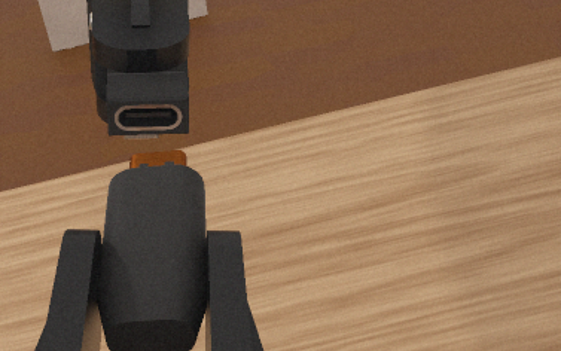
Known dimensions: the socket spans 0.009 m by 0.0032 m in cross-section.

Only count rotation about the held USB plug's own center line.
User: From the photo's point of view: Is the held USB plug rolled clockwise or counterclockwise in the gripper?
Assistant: Counterclockwise
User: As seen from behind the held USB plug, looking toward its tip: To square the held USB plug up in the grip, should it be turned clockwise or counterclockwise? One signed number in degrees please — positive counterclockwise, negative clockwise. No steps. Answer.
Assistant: -7
